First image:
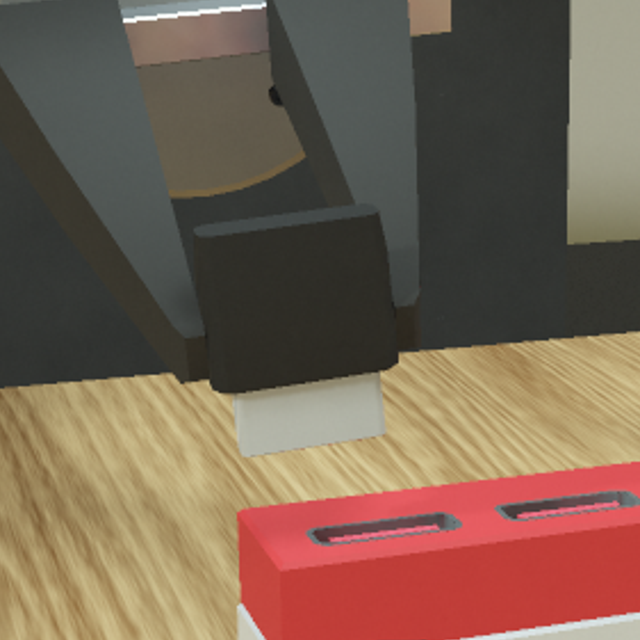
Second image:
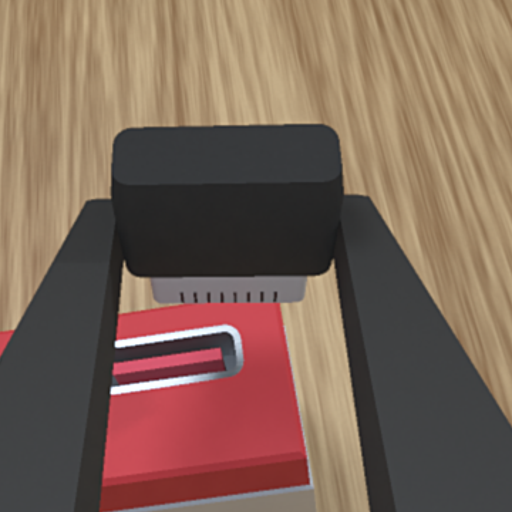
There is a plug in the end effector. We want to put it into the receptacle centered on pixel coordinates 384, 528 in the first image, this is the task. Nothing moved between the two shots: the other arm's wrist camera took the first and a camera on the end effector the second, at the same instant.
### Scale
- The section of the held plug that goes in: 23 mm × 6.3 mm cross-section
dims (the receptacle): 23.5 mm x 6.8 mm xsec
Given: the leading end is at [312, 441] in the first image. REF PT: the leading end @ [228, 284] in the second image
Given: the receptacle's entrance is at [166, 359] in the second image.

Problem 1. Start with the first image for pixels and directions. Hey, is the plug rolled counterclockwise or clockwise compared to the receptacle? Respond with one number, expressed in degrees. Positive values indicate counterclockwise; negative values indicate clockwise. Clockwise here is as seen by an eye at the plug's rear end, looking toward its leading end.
-6.3

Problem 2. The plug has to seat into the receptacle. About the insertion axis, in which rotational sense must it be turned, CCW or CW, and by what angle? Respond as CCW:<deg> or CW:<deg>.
CCW:6.3

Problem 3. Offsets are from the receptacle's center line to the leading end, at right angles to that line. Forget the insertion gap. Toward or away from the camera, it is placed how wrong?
Too much toward the camera

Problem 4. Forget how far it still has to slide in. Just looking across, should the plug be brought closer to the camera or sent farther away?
farther away

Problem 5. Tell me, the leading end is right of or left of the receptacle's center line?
left

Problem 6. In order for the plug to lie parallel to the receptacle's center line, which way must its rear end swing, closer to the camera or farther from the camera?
farther

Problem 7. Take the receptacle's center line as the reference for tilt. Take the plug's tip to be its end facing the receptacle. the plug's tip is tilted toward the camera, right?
no

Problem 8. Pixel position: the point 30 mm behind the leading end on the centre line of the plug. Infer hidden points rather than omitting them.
[290, 255]

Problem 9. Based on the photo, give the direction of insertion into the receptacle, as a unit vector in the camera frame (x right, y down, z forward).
[-0.01, 0.95, 0.30]

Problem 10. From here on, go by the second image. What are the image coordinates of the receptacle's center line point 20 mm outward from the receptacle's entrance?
[145, 310]

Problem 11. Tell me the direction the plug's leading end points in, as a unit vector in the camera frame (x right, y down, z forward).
[0.06, 0.61, 0.79]

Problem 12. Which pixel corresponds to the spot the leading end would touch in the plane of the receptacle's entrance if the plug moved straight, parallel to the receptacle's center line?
[238, 329]

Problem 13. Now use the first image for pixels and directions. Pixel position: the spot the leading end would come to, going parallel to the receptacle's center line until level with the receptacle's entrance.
[315, 545]

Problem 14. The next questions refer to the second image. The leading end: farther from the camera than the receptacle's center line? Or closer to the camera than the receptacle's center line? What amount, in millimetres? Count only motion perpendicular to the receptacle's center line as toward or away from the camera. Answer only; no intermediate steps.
farther, 1 mm

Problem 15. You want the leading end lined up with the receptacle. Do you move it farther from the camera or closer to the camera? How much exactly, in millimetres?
closer, 1 mm
